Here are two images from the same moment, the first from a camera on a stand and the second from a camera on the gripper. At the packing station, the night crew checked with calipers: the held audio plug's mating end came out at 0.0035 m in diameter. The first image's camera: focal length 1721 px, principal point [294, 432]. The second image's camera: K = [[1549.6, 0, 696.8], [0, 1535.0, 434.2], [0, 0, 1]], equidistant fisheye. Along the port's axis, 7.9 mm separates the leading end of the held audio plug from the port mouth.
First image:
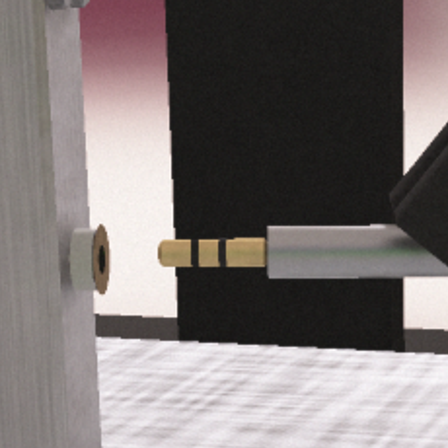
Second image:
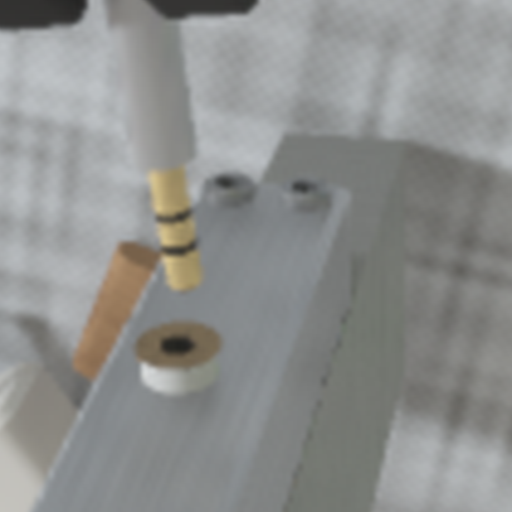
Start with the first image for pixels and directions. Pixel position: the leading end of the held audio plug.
[158, 253]
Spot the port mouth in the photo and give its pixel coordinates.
[101, 259]
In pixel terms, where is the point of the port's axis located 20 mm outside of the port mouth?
[254, 259]
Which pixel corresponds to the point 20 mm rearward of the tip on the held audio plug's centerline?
[315, 252]
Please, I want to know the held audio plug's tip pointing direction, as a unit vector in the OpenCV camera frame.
[-1.00, 0.01, 0.02]
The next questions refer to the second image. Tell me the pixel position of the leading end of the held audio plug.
[186, 285]
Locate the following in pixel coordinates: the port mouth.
[178, 345]
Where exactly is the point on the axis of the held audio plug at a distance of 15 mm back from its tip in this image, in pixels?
[162, 147]
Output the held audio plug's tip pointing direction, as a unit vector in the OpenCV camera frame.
[-0.01, 0.82, 0.57]
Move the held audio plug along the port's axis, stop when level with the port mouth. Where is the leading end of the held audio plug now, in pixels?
[192, 352]
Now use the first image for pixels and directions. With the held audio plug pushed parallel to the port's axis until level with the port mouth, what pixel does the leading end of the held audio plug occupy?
[98, 253]
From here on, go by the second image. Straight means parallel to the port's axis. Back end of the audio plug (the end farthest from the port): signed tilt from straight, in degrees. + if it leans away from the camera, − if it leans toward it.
2°
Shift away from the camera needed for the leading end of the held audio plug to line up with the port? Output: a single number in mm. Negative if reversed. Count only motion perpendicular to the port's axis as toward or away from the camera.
2
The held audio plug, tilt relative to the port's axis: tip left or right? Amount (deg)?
right, 5°
